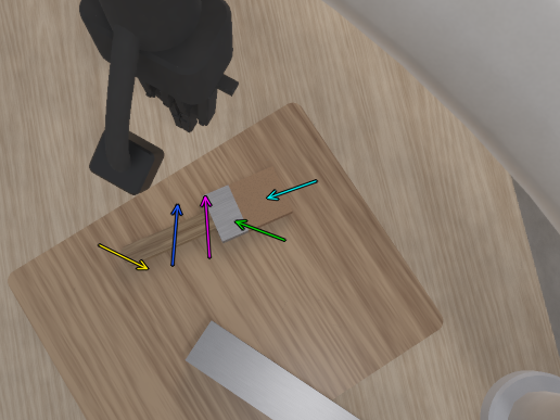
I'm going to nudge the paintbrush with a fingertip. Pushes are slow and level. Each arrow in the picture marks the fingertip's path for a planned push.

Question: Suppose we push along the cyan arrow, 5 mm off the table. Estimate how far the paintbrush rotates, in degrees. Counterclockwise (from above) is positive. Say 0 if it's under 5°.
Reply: 0
